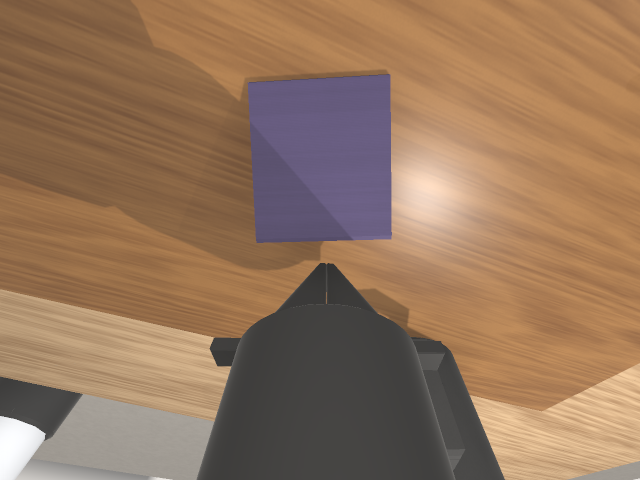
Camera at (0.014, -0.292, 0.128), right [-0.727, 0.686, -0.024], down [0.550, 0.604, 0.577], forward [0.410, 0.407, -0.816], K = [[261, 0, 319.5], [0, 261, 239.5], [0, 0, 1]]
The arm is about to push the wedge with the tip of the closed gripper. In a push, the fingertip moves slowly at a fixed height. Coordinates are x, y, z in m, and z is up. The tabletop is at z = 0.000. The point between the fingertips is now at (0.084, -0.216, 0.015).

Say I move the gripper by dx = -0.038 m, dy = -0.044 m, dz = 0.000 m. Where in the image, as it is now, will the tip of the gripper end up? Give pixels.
(323, 179)

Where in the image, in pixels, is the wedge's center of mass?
(321, 174)

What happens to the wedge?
It slides along with almost no turn.
